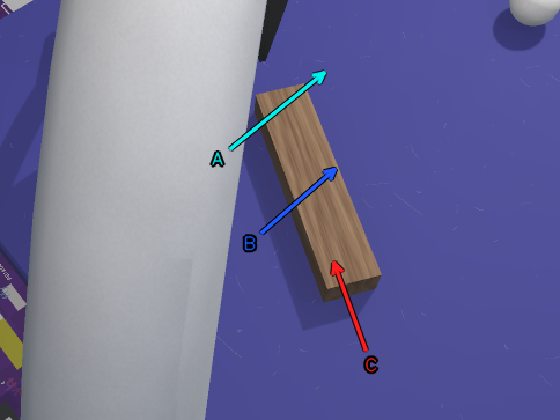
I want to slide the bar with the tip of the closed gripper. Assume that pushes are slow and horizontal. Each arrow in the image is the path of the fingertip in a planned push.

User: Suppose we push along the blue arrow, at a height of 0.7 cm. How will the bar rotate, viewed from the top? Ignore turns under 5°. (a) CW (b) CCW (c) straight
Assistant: c
